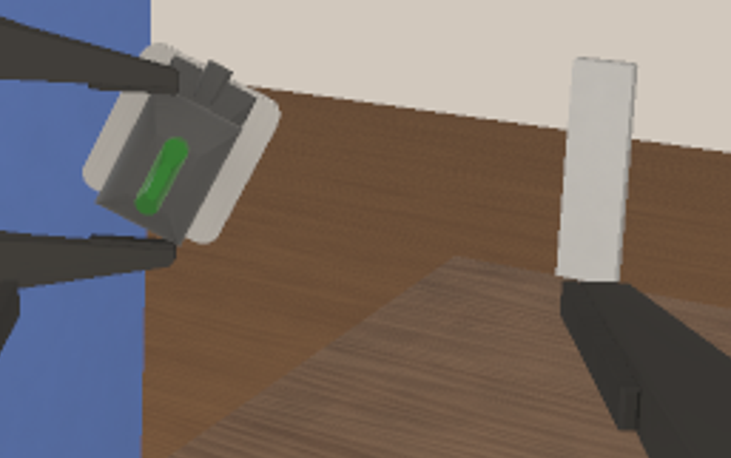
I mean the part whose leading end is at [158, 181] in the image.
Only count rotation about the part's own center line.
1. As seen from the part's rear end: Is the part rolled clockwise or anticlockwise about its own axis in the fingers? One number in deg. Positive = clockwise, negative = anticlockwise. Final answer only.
-25
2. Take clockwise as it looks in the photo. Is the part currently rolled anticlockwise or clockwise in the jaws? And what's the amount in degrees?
25° clockwise
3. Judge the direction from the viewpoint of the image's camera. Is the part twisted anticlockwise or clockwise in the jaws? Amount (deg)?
25° clockwise
